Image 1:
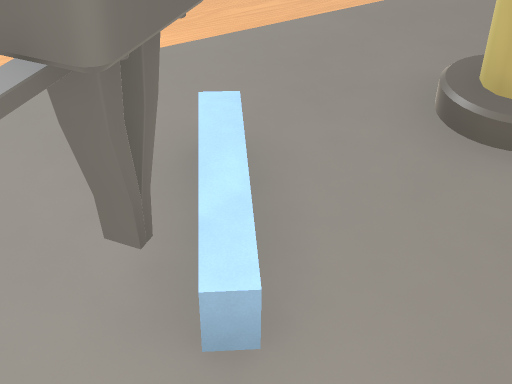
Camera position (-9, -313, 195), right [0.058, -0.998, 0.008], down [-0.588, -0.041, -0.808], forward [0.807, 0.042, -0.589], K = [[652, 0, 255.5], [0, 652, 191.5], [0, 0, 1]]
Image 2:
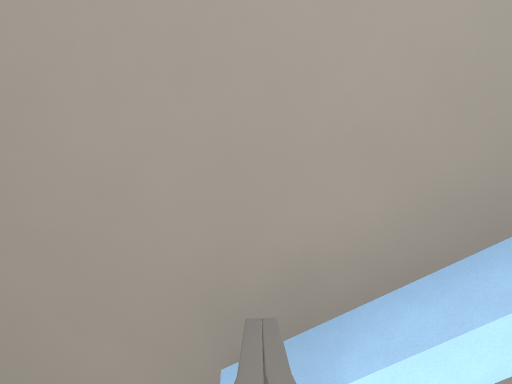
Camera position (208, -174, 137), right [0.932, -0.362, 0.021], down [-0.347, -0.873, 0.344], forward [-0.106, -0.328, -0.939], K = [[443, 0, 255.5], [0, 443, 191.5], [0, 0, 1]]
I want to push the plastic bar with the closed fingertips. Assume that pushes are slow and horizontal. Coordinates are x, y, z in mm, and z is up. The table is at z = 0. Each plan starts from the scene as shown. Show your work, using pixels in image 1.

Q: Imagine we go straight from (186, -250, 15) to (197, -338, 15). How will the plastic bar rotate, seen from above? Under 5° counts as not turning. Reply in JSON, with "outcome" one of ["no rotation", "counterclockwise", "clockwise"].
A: Center of mass: (224, 198)
Path: (124, 262) to (340, 253)
Looking along the push, its line passes 40 mm right of the center of mass.
Pushing on the right turns it counterclockwise.
Answer: {"outcome": "counterclockwise"}

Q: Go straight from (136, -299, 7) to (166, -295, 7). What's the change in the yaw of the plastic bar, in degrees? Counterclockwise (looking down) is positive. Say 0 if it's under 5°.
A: Center of mass: (224, 198)
Path: (233, 379) to (230, 316)
The line of the push goes through the center of mass.
That leaves almost no lever to turn it.
Answer: 0
